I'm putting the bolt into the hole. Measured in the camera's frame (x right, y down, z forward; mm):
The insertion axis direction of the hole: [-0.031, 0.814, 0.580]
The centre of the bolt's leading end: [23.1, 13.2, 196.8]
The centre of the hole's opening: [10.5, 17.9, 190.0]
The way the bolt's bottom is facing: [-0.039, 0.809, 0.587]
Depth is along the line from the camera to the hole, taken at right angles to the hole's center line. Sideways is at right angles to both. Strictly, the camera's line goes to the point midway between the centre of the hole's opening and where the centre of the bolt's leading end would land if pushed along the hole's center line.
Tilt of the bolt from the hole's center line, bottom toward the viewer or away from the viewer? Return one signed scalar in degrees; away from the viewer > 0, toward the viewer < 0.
+0.5

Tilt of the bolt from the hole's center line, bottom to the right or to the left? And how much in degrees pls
0.5 deg left

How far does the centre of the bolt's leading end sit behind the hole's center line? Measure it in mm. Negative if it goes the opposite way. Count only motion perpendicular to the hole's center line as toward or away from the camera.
+9.9

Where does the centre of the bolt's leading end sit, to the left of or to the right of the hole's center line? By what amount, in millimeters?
11.3 mm right
